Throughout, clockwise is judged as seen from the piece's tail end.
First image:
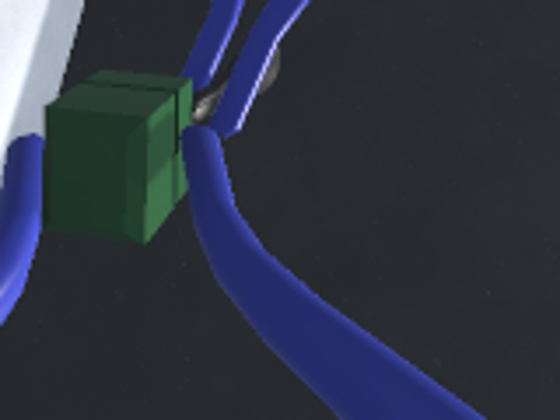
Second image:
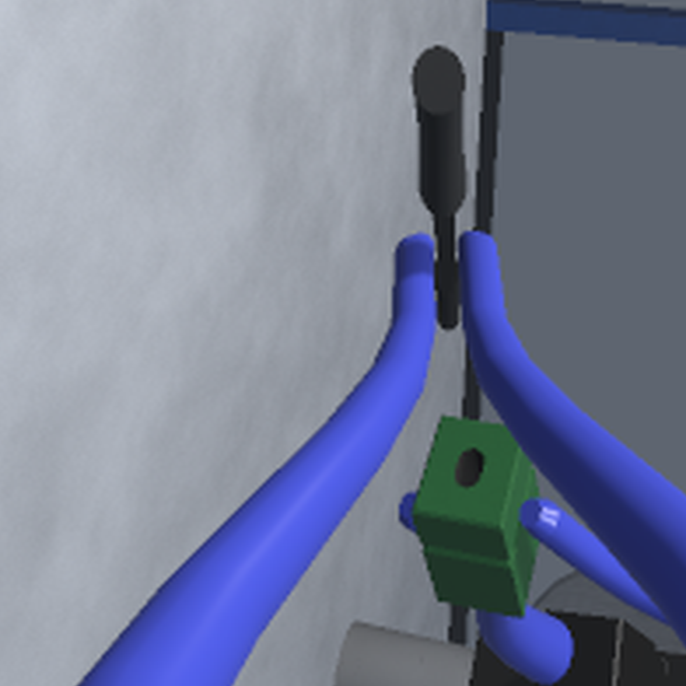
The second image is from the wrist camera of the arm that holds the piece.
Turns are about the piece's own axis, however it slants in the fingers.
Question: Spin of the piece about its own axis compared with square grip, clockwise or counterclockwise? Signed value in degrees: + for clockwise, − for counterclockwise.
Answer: 0
